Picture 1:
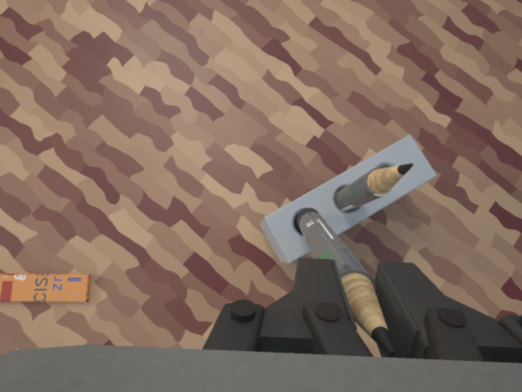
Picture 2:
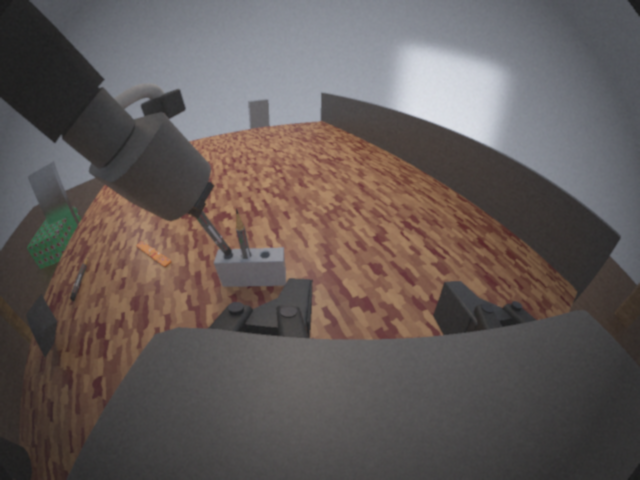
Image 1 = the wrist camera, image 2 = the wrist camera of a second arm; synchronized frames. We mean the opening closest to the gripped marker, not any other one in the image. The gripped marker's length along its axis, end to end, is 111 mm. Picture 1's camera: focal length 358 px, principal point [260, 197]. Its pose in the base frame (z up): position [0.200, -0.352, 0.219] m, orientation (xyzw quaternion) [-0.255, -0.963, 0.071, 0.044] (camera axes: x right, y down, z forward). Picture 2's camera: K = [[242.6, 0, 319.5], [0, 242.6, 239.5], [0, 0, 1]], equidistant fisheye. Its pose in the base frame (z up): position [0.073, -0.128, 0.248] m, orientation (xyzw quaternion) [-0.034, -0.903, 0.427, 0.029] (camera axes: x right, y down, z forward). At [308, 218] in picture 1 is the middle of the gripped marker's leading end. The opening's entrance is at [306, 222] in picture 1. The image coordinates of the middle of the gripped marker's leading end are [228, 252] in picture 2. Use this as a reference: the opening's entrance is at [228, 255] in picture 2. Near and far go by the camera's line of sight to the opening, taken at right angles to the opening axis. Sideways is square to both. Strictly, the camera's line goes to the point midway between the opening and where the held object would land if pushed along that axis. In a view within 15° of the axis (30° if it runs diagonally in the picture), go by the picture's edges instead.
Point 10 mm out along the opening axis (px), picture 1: [310, 220]
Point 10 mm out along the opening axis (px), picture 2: [226, 249]
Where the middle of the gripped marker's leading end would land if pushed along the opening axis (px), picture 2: [229, 254]
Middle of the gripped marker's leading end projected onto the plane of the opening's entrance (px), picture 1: [307, 219]
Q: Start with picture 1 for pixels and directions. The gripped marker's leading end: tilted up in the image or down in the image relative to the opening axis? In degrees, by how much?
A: 18° up
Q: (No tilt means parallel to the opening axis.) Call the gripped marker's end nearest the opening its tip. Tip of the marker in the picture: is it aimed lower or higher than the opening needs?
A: higher
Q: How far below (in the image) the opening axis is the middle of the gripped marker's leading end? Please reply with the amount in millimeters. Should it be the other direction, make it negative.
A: -2
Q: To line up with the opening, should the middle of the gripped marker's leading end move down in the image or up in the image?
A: Down
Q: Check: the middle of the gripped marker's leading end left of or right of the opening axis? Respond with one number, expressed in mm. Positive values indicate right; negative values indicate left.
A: 0
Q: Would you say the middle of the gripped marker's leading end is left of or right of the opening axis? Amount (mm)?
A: 0 mm
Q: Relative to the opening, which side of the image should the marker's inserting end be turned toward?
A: Left
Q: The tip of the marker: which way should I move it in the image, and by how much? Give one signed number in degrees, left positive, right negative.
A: 3°
